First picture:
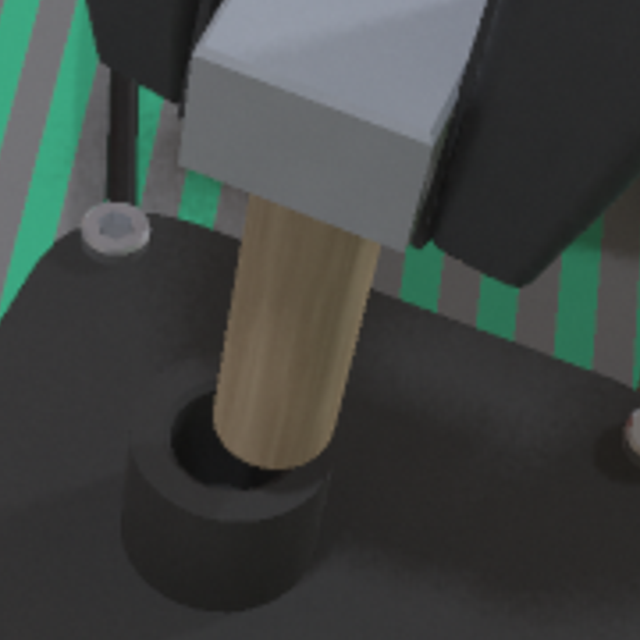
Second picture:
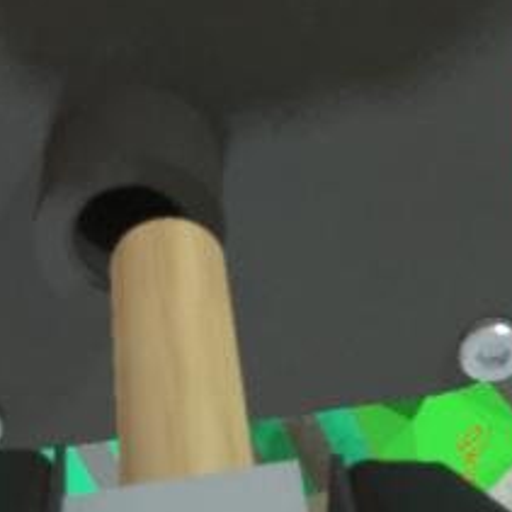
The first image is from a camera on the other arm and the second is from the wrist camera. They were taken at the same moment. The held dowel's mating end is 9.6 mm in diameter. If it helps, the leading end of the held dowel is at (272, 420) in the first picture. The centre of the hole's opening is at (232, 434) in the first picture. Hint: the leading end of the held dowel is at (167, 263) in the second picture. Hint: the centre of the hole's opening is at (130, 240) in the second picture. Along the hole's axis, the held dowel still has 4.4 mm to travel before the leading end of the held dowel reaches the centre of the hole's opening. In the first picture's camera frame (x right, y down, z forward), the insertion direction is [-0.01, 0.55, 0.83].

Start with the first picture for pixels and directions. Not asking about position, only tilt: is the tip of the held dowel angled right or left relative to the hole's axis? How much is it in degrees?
1° left

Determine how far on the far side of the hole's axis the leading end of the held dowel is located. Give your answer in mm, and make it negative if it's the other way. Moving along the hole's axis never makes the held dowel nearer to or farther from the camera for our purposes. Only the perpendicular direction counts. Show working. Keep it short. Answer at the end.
The first picture: tip at (272, 420), hole at (232, 434)
The second picture: tip at (167, 263), hole at (130, 240)
Let g be the gap along the axis, d the offset away from the first picture's camera, and s the offset to the right in the first picture
s ≈ 3.0 mm
In the first picture it looks 1.6 mm out along the axis: 0.58 g + 0.81 d - 0.01 s = 1.6
In the second picture it looks 1.9 mm out along the axis: 0.49 g - 0.78 d - 0.39 s = 1.9
Solving: g = 4.4 mm, d = -1.2 mm
So: -1.2

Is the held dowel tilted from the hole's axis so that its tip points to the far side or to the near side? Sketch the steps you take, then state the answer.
If it were straight, the held dowel would be seen about 36° from end-on
It's seen about 33° from end-on
Its rear end leans 36 - 33 = 3° to the near side, so its tip points to the far side
So: Far side

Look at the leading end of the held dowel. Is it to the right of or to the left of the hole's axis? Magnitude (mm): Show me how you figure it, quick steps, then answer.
Tip at (272, 420), hole at (232, 434)
Gap along the axis ≈ 4.4 mm
Pushed straight in, it lands at (267, 452)
Its miss has a component of 37.1 px right
Scale that way ≈ 12.38 px/mm
Offset = 37.1 / 12.38 = 3.0 mm
So: 3.0 mm right
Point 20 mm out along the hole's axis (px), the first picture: (256, 279)
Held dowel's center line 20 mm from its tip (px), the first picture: (303, 274)
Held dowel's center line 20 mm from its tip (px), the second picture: (180, 408)
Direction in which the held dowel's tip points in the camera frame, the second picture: [0.00, -0.54, 0.84]
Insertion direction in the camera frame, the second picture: [0.04, -0.50, 0.86]
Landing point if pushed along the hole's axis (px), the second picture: (166, 238)
